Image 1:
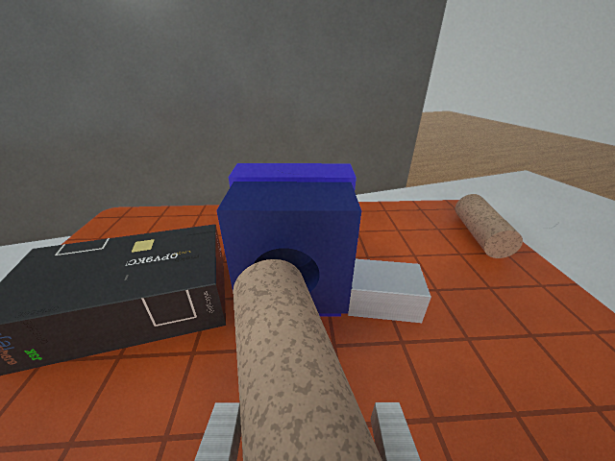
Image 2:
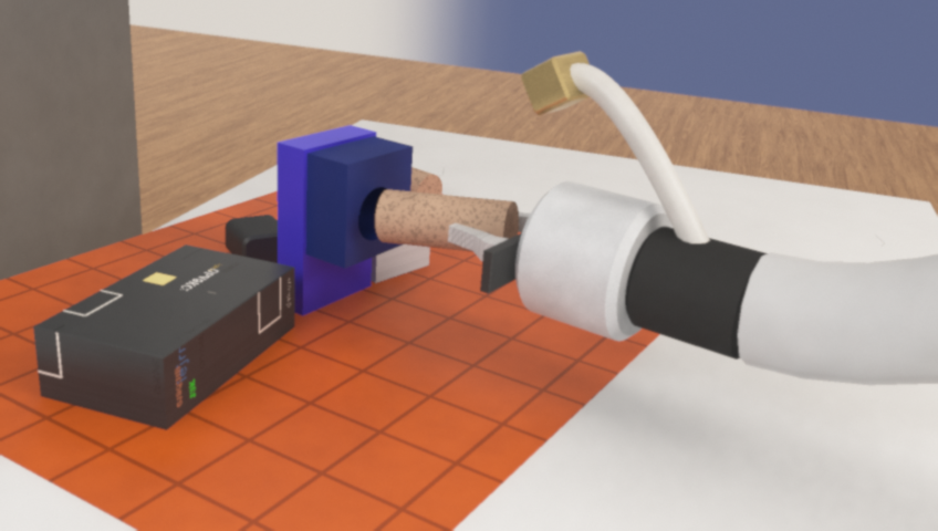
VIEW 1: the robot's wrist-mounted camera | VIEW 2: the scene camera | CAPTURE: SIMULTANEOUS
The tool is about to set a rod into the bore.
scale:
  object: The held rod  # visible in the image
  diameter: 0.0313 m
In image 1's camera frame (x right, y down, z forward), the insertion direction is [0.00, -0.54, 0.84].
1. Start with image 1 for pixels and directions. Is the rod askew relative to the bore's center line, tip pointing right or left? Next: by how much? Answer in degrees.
14.8 degrees left

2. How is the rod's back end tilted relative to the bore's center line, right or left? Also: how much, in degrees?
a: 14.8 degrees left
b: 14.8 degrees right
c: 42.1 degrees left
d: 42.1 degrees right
b

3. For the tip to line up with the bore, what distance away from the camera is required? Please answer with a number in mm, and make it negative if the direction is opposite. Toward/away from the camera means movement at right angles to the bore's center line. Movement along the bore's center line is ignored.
3

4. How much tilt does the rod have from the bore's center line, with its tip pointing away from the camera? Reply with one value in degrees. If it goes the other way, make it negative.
7.1

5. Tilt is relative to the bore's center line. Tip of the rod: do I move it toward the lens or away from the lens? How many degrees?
Toward the lens, 7.1°
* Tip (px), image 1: [269, 289]
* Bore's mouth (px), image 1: [285, 275]
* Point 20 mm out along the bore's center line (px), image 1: [282, 307]
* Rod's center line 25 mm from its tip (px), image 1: [279, 332]
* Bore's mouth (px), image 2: [376, 213]
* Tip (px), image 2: [386, 215]
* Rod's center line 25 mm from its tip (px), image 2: [425, 219]
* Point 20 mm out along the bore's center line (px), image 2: [402, 222]
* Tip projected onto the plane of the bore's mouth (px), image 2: [369, 210]
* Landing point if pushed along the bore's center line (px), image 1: [272, 270]

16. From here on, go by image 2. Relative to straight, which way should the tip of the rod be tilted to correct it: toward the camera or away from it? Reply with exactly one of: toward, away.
away

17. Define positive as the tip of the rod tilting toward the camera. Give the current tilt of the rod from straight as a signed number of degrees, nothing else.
12.5

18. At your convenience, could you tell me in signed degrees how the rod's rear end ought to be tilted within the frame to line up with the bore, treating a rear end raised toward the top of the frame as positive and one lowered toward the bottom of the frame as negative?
-10.6°
